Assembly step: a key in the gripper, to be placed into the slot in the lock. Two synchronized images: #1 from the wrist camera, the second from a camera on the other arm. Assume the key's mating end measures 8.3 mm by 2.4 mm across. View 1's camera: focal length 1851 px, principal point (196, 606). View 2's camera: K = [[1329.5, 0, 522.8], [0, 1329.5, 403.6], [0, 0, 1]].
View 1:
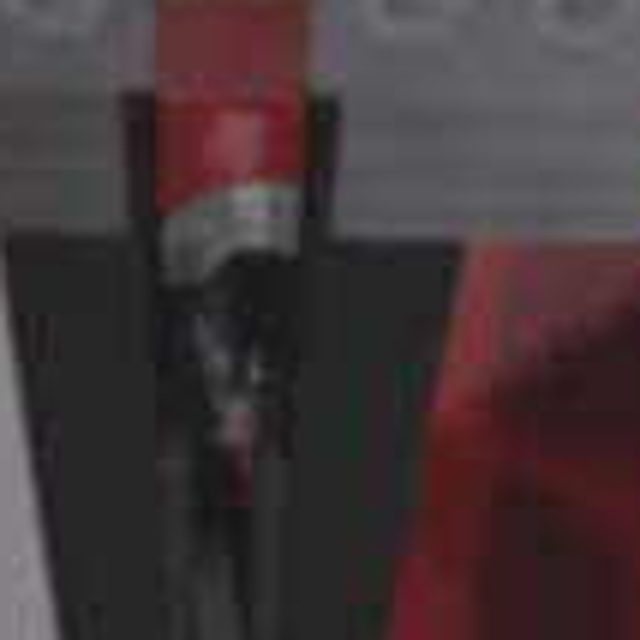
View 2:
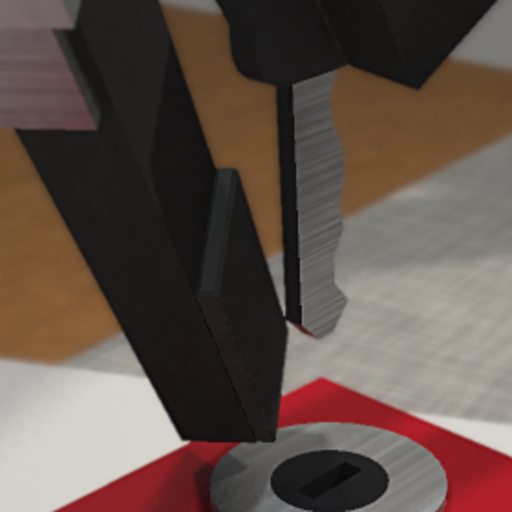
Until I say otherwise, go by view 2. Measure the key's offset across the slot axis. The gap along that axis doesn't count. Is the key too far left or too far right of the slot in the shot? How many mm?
Left, 1.4 mm

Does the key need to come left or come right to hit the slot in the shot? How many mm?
Right, 1.4 mm

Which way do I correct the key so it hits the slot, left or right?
right

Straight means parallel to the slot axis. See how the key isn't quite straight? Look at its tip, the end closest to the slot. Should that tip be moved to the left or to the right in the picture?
Left

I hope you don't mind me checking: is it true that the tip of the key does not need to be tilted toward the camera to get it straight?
No

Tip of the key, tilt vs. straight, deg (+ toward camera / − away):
-2°

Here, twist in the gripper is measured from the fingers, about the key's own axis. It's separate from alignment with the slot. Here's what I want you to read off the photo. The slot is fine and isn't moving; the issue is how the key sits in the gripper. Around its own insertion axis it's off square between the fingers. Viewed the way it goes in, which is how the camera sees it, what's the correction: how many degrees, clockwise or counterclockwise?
7 degrees clockwise

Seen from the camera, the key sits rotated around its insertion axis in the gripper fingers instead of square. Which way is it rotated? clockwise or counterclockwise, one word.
counterclockwise
